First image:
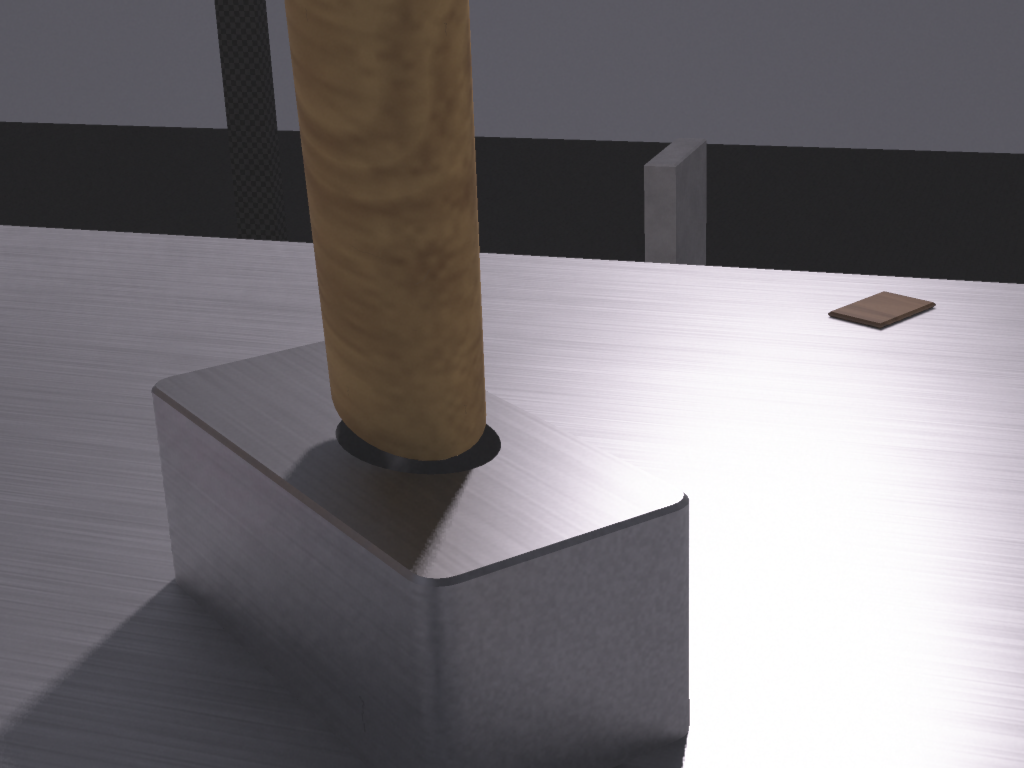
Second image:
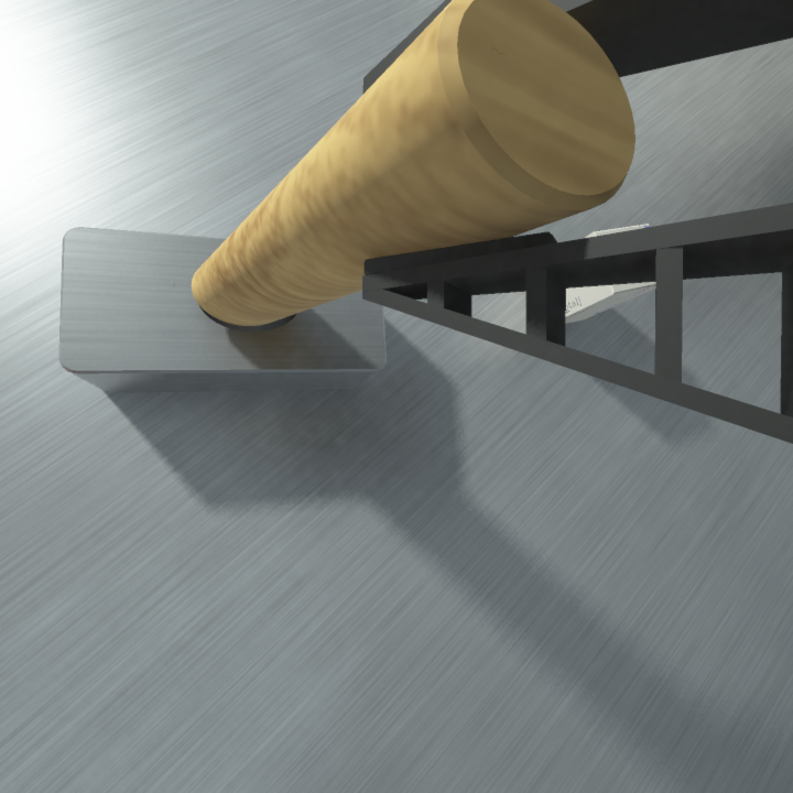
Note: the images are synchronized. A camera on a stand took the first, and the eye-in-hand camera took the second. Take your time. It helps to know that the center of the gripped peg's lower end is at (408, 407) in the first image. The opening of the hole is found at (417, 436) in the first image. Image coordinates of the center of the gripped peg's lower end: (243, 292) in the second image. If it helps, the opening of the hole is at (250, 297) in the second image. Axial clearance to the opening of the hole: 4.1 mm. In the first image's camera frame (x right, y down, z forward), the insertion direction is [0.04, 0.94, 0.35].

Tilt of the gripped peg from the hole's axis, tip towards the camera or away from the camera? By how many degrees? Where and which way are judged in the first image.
Away, 18°
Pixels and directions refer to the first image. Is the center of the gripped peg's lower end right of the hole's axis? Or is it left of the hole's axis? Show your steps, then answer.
Tip at (408, 407), hole at (417, 436)
Gap along the axis ≈ 4.1 mm
Pushed straight in, it lands at (409, 432)
Its miss has a component of 7.0 px left
Scale that way ≈ 6.58 px/mm
Offset = 7.0 / 6.58 = 1.1 mm
Answer: Left
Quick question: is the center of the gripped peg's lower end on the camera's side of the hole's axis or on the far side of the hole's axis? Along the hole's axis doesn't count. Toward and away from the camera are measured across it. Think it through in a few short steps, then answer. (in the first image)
The first image: tip at (408, 407), hole at (417, 436)
The second image: tip at (243, 292), hole at (250, 297)
Let g be the gap along the axis, d the offset away from the first image's camera, and s the offset to the right in the first image
s ≈ -1.1 mm
In the first image it looks 4.6 mm out along the axis: 0.93 g + 0.37 d = 4.6
In the second image it looks -2.3 mm across the axis (right is positive): -0.9 d + 0.44 s = -2.3
Solving: g = 4.1 mm, d = 2.0 mm
Answer: Far side
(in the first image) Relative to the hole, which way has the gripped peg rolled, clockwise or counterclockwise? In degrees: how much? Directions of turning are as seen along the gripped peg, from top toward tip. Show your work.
Across its tip, its midline runs from (355, 429) to (458, 385)
Matched to the hole, that would run from (355, 429) to (458, 385)
So it's rolled about 0°
Answer: 0°
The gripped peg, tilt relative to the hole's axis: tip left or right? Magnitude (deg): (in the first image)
Right, 1°
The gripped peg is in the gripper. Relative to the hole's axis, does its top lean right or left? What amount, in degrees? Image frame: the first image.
Left, 1°
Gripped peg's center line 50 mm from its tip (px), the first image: (384, 114)
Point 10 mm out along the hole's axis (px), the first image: (413, 374)
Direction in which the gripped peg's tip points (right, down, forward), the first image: [0.03, 0.78, 0.62]
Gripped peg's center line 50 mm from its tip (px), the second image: (307, 253)
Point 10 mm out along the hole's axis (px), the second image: (250, 285)
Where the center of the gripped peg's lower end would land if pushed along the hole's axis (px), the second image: (243, 297)
